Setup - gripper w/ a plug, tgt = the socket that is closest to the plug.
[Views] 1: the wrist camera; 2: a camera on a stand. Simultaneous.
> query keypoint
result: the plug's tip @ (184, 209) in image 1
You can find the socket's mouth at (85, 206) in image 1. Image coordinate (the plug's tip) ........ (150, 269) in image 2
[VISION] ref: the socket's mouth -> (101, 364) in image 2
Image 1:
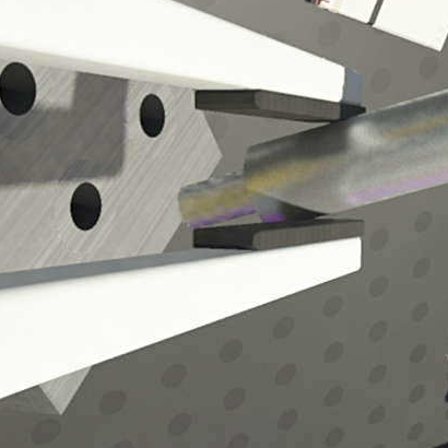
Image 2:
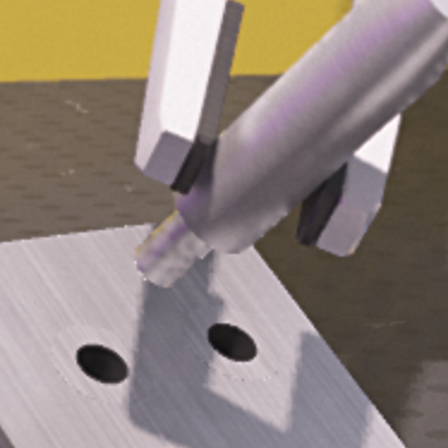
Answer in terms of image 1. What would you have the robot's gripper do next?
Swing the plug's back end 16 deg down in the image and 4 deg towards the camera, pivoting on its tip. Then guide it straight in.
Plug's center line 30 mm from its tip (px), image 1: (411, 146)
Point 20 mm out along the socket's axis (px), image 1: (224, 210)
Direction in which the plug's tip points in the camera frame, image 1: [-0.95, 0.25, 0.20]
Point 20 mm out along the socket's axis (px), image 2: (170, 231)
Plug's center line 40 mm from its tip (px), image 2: (398, 42)
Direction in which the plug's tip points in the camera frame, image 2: [-0.56, 0.48, 0.67]
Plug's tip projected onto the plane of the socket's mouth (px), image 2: (102, 363)
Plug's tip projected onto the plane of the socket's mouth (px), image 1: (85, 206)
